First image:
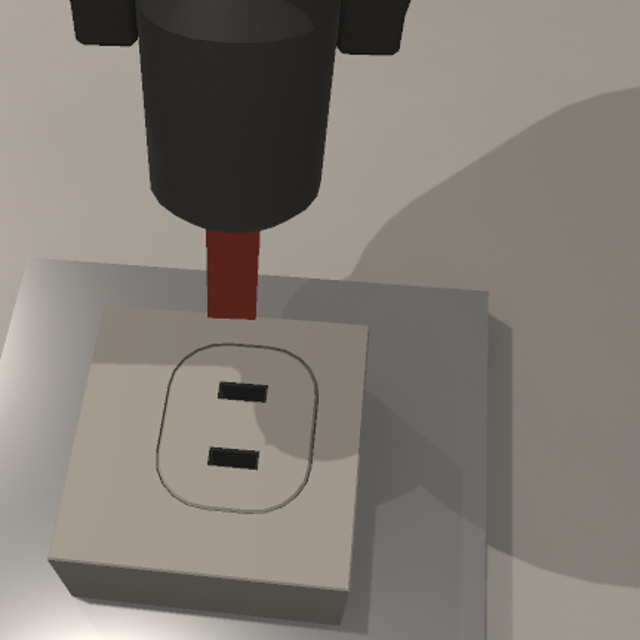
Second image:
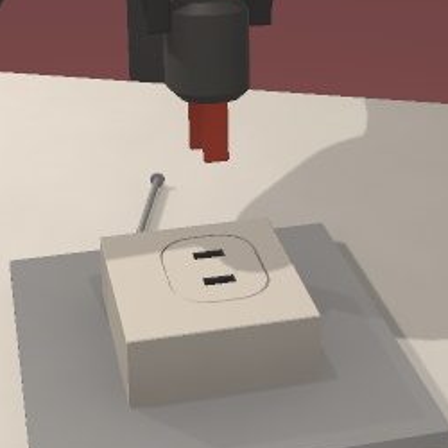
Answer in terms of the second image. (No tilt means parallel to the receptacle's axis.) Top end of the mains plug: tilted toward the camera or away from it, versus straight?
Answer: Away
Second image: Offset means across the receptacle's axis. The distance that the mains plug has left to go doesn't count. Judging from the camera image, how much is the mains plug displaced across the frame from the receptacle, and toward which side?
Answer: 1 mm toward the left
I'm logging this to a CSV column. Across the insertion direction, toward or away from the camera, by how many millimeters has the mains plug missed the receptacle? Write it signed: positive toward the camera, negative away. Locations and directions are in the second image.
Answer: -4
